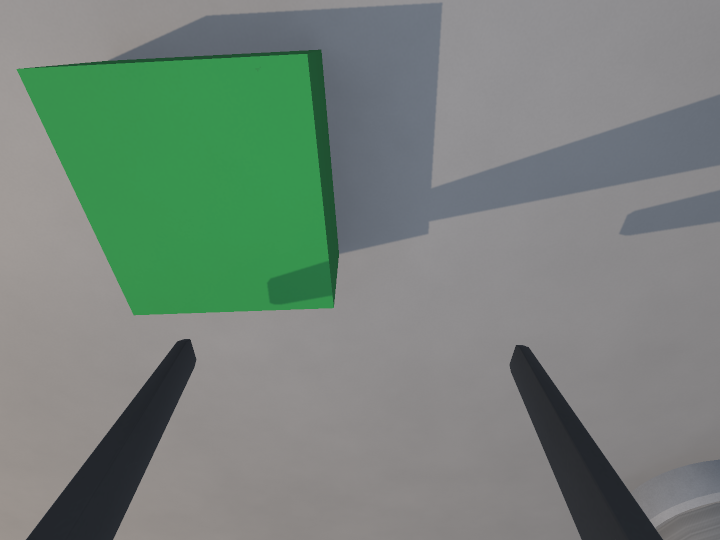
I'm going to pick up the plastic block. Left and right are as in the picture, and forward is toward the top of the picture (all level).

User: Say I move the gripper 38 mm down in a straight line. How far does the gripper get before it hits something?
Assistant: About 20 mm
